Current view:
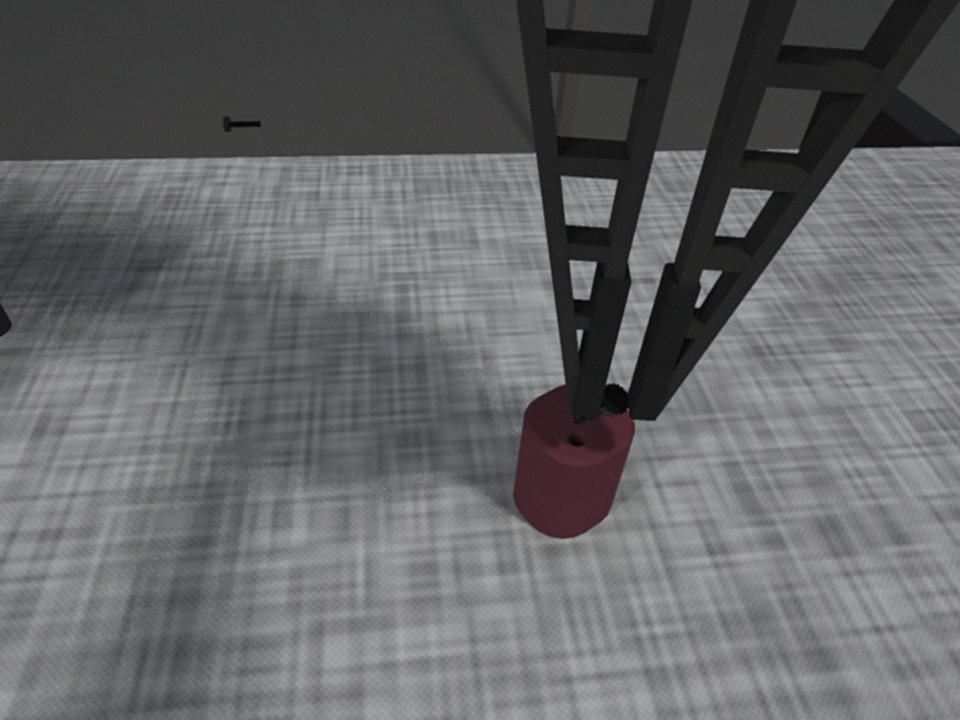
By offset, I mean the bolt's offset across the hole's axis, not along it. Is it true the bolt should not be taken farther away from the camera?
Yes
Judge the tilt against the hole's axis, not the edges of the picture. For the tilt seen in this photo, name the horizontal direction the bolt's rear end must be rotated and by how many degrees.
Left, 25°
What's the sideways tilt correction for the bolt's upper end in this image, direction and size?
Left, 25°
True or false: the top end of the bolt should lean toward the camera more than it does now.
False
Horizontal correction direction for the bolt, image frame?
right
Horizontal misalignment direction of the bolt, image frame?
left
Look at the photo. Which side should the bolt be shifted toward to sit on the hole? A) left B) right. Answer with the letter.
B
